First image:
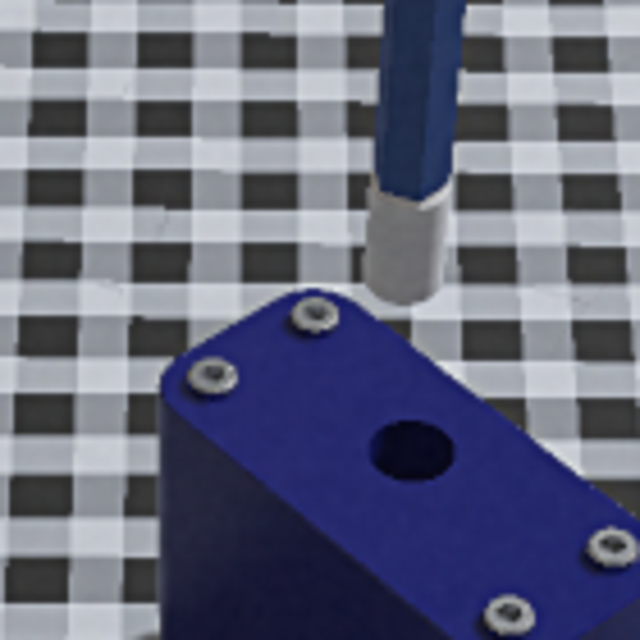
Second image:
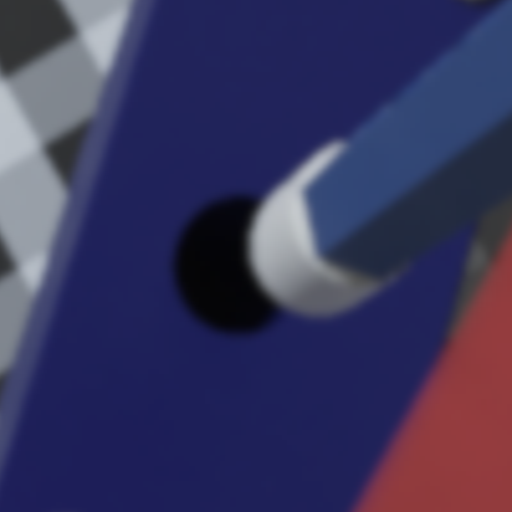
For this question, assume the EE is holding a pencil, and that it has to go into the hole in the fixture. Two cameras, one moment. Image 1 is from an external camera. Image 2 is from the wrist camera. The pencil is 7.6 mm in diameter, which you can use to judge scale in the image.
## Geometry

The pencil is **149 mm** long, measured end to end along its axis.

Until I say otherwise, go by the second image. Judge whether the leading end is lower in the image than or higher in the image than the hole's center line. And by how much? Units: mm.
0.9 mm lower

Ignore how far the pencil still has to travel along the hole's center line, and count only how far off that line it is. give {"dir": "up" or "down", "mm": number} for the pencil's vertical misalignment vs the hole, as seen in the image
{"dir": "down", "mm": 0.9}

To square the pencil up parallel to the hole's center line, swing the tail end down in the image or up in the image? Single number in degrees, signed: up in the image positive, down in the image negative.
-3

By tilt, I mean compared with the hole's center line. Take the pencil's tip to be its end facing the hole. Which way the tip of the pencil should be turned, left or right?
It should be turned to the right.

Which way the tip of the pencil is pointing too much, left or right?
It points too much to the left.
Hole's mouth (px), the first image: (411, 451)
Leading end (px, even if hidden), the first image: (402, 283)
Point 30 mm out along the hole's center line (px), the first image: (422, 224)
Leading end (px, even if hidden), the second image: (314, 248)
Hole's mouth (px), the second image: (239, 264)
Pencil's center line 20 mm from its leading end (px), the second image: (384, 195)
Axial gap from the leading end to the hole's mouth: 23.3 mm
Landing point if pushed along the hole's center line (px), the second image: (266, 280)
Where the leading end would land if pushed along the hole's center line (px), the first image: (394, 458)

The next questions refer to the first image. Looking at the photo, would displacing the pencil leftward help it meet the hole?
No

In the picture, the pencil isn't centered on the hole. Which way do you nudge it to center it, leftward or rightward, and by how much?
Rightward, 1.6 mm

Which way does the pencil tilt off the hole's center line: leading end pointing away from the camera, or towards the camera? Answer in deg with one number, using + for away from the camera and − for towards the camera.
4
